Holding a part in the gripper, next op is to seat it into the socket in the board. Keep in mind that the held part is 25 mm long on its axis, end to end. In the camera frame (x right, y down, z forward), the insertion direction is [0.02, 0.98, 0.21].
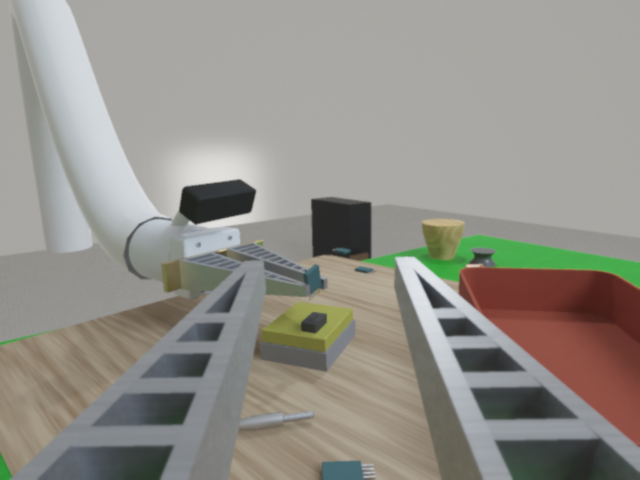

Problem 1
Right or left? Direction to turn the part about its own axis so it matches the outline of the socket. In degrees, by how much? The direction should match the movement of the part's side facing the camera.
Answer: Unclear from this view: somewhere between 11° right and 44° right. I'd look again from closer, or from another side.
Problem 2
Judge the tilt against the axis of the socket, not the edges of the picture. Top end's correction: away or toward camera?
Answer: away
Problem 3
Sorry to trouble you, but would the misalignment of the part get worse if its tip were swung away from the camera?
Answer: Yes
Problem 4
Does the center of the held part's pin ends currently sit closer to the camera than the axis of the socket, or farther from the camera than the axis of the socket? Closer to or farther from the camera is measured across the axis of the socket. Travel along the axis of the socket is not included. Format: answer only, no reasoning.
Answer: farther
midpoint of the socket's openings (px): [314, 317]
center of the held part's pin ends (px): [314, 296]
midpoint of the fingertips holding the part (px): [317, 287]
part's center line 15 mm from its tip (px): [312, 280]
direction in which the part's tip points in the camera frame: [0.09, 0.84, 0.53]
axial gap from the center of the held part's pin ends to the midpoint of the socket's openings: 15 mm
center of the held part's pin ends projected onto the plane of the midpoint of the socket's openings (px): [315, 315]
